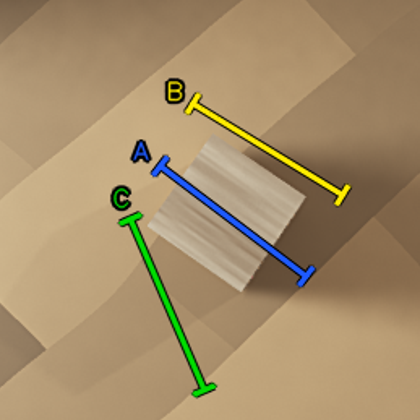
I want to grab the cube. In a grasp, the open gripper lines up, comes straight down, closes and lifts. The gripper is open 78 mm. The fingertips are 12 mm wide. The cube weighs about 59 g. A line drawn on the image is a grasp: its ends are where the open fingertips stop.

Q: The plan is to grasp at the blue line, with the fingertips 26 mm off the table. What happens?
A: It's held firmly, and lifts cleanly.
